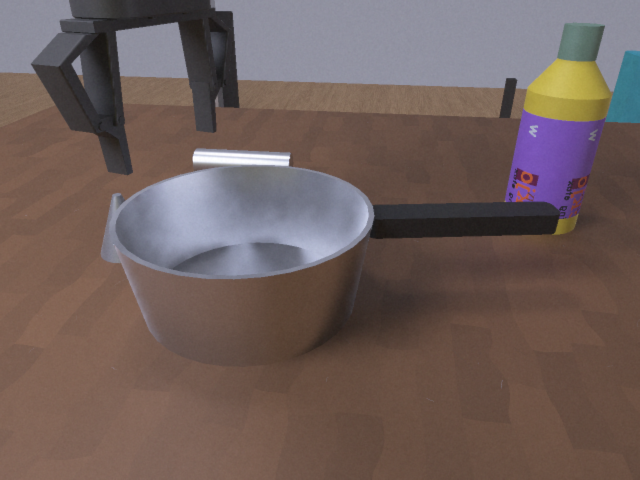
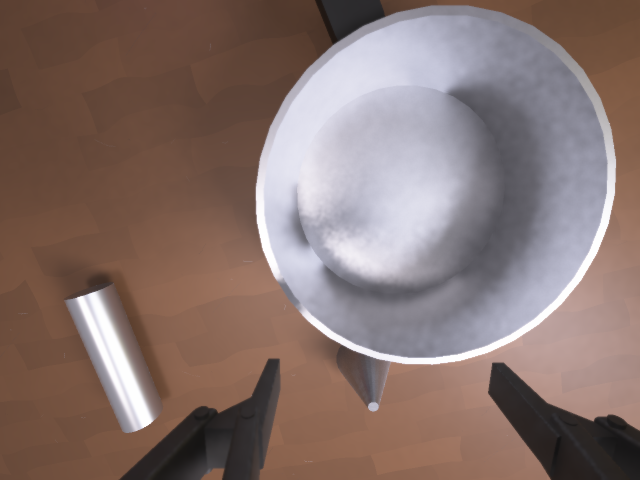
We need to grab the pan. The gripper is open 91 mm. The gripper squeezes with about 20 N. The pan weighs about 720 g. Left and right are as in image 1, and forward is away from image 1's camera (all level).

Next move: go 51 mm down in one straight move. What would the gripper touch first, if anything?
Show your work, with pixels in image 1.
Path of the gripper's tip: (168, 149) to (178, 215)
Height above the table: 90 mm to 39 mm
After 24 mm, a finger hits the pan at (123, 204).
Answer: The pan
